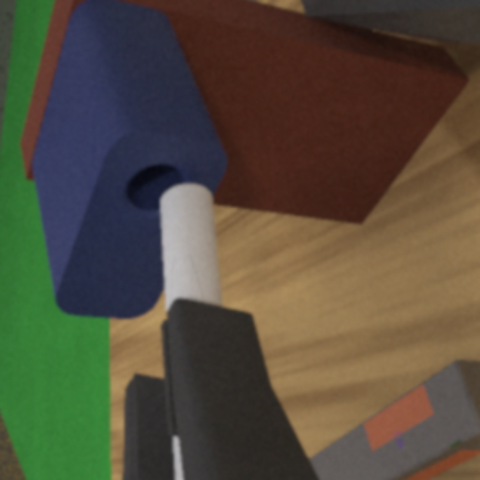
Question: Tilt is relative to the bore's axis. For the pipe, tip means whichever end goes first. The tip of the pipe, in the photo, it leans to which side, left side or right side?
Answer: right

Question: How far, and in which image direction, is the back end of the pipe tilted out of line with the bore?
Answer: 11.4° to the left

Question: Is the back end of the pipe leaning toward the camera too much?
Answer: No

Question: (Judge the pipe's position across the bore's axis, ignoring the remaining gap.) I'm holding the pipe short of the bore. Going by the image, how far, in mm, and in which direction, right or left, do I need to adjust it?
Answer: 5 mm, left

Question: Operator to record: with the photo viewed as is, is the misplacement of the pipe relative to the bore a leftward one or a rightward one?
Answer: Rightward

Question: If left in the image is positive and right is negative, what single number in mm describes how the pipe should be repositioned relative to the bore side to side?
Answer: +5 mm

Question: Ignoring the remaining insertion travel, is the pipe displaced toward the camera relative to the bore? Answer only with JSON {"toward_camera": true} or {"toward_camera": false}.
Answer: {"toward_camera": false}
